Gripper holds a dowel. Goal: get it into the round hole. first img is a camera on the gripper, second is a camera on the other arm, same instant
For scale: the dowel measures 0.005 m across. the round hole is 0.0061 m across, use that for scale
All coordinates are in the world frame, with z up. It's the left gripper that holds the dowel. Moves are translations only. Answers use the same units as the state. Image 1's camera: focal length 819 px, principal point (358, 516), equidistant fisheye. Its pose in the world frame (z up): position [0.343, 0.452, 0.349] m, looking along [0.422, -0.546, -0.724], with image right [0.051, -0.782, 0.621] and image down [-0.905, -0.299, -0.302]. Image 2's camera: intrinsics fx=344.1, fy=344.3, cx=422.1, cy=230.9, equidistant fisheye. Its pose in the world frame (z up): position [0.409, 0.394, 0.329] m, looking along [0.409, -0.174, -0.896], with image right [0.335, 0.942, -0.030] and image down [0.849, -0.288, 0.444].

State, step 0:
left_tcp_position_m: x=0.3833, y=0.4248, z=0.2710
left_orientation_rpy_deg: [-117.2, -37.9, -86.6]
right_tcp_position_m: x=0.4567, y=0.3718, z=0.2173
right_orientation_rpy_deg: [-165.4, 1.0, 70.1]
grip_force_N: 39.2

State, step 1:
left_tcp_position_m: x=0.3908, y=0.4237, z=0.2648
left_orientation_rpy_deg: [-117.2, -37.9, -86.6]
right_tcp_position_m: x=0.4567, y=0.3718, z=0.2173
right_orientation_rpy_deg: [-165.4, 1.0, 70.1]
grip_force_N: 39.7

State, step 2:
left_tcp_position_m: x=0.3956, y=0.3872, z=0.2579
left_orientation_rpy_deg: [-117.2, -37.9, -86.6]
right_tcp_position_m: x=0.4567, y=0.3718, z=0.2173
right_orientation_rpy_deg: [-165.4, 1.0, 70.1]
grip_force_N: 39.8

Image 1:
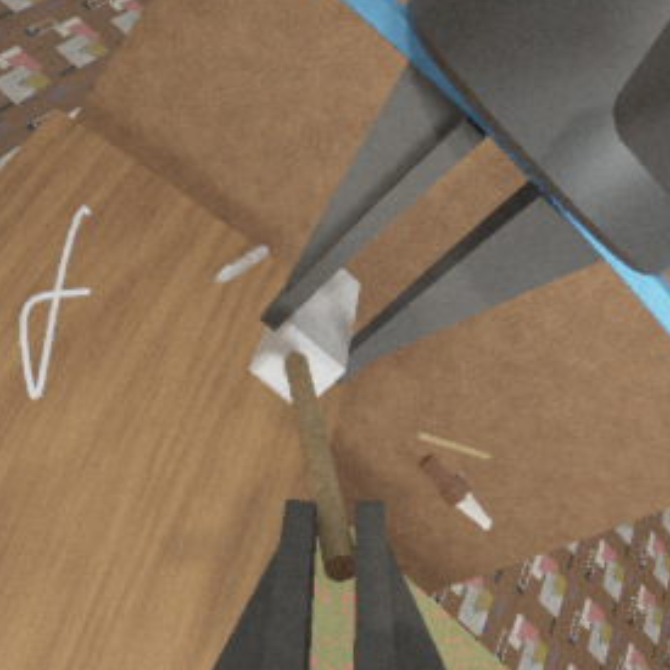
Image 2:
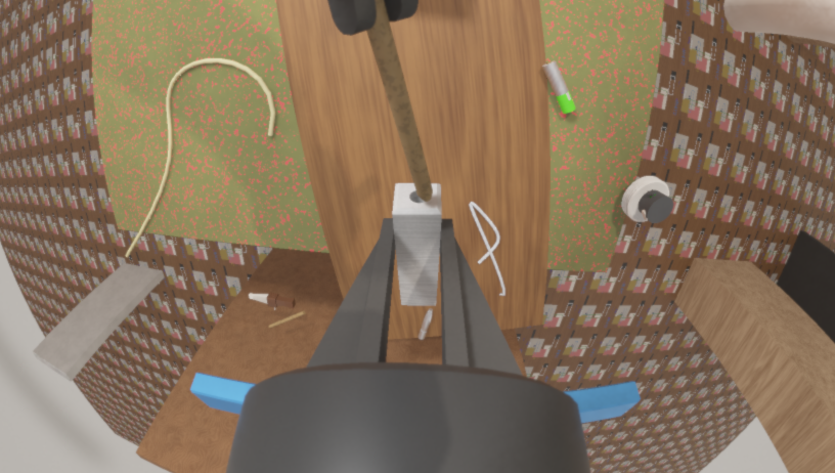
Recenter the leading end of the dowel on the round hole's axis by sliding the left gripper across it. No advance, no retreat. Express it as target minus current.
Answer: x=-0.0020, y=-0.0020, z=-0.0029
